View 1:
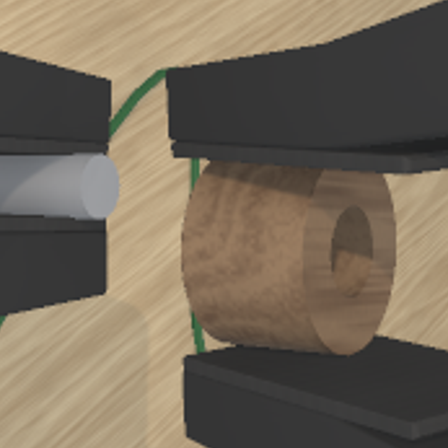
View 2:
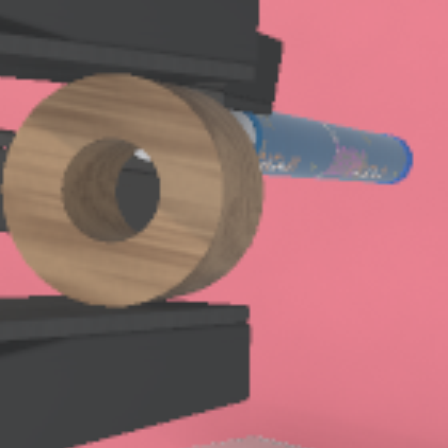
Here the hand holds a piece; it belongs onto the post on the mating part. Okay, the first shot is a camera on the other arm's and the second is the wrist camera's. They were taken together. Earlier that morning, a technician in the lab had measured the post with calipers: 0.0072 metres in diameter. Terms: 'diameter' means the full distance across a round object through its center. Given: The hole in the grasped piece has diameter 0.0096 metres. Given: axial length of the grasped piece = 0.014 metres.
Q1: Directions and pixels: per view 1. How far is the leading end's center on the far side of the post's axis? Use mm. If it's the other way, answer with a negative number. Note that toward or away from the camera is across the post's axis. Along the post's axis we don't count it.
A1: 6.5
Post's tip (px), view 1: (100, 186)
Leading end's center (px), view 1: (233, 245)
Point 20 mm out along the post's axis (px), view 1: (256, 190)
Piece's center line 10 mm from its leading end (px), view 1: (315, 249)
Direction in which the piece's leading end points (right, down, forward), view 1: [-0.80, -0.03, 0.60]
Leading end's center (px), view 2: (161, 191)
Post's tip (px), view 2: (154, 127)
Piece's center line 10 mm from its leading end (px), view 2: (126, 190)
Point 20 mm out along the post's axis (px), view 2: (86, 118)
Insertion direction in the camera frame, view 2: [0.25, -0.01, 0.97]
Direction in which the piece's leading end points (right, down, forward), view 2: [0.25, -0.01, 0.97]
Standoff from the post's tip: 13.5 mm
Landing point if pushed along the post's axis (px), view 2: (201, 192)
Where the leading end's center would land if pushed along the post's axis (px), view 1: (132, 240)
